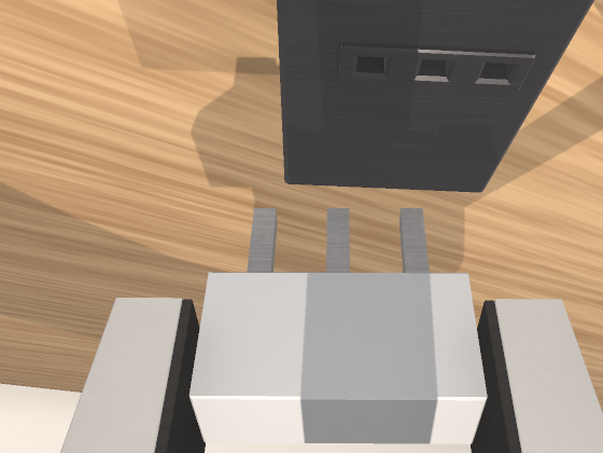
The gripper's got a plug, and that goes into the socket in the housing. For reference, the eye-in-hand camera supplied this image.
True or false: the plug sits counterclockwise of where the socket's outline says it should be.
True.
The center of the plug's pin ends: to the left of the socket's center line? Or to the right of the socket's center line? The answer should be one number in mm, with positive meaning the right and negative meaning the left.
-17
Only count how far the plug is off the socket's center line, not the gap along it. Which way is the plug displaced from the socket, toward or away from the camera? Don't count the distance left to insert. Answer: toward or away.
toward
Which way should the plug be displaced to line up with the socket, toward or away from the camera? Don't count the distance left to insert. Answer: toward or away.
away
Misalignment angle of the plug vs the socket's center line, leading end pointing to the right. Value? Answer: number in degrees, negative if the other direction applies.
-2.6
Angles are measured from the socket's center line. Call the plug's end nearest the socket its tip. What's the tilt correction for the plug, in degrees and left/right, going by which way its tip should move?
2.6° right
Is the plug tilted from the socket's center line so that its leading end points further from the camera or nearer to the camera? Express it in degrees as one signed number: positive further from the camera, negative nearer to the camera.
19.7
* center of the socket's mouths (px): [434, 70]
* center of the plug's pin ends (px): [338, 215]
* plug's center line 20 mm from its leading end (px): [338, 316]
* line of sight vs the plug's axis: 47.5 degrees
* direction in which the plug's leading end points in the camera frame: [0.01, -0.74, 0.67]
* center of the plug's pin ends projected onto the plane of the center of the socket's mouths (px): [342, 51]
